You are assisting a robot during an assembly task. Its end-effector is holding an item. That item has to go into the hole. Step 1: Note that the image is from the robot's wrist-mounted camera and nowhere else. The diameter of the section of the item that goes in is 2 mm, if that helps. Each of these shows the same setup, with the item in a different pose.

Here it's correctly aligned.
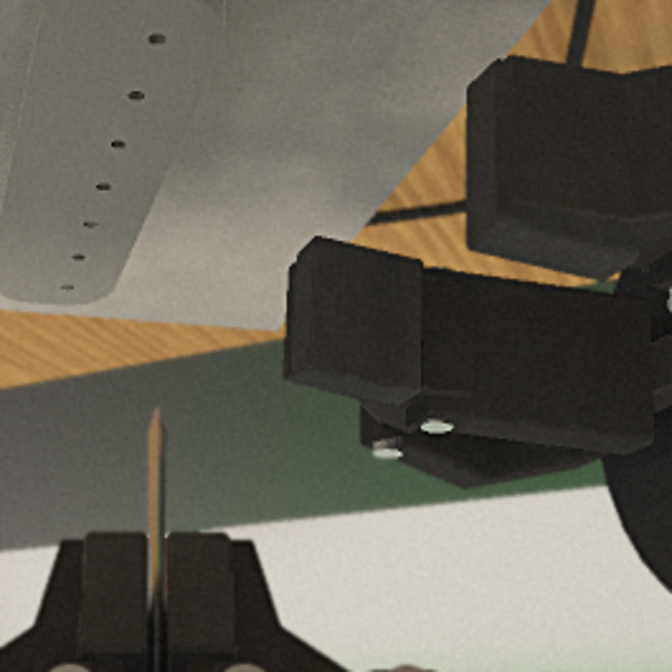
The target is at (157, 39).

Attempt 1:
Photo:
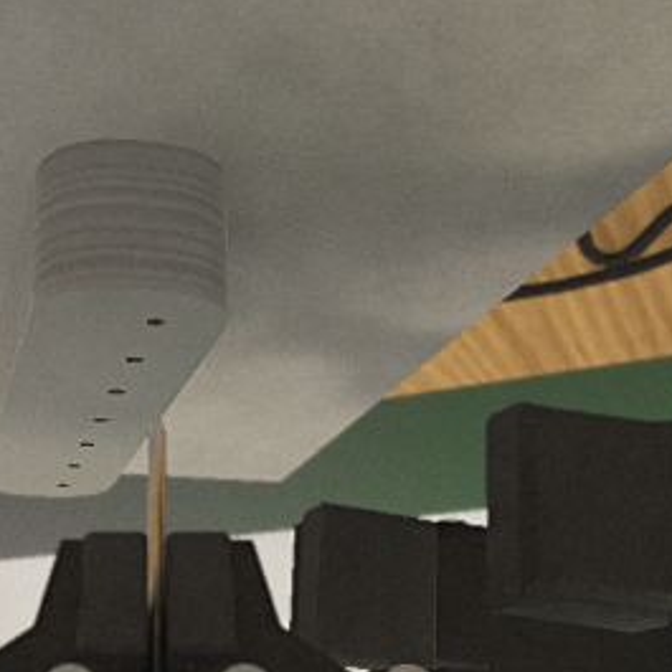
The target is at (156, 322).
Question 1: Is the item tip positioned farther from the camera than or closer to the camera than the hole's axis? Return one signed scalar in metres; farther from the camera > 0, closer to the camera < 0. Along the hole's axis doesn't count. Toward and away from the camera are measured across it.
-0.0025

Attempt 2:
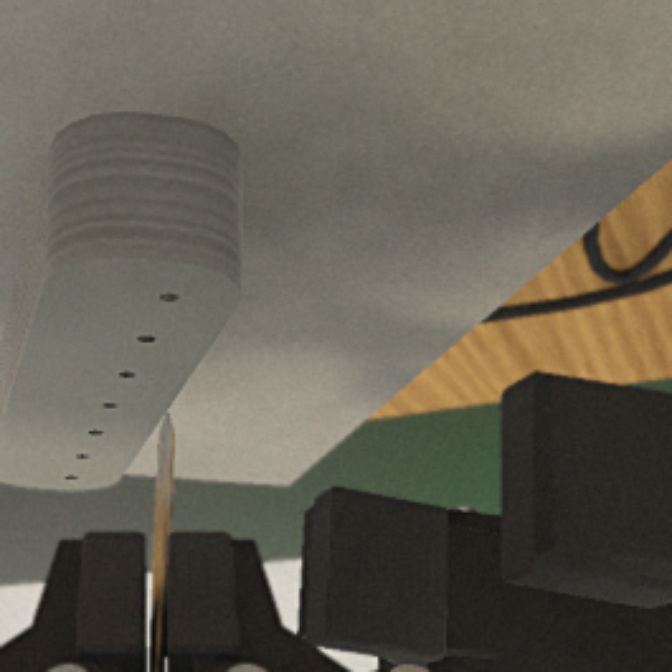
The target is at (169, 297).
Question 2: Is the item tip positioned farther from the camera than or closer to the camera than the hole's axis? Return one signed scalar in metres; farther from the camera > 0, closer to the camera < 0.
0.0009

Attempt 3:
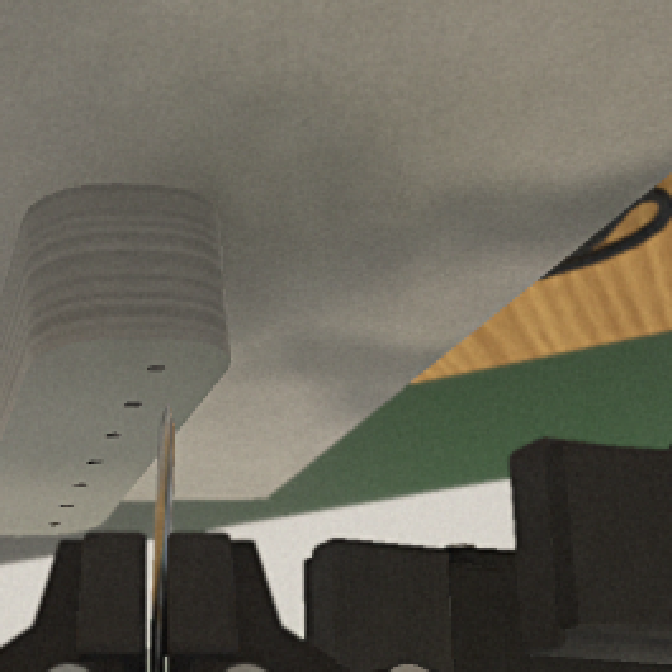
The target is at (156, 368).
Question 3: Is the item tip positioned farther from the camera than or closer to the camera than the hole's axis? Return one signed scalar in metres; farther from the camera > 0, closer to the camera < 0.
-0.0016

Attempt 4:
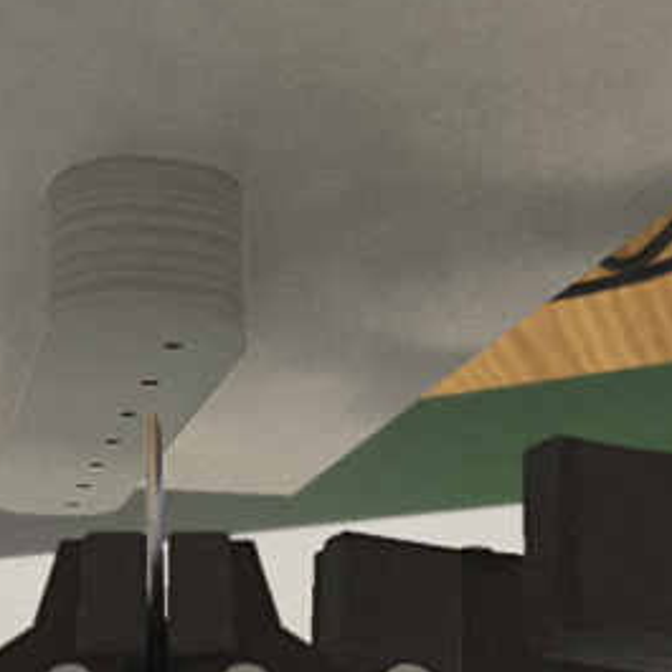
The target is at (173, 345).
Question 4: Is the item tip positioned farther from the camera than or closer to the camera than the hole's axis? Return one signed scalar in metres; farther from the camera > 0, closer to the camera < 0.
-0.0013

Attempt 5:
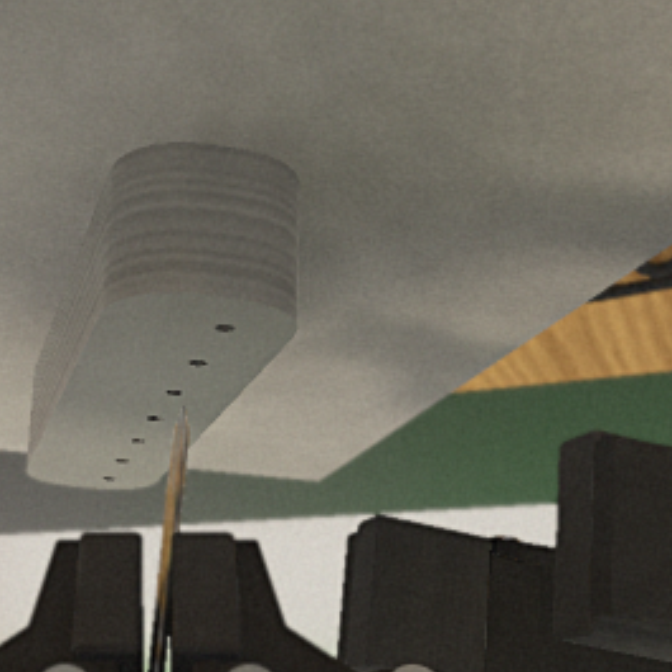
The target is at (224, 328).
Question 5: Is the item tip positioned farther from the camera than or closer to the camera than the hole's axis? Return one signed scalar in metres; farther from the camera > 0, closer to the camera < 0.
-0.0030
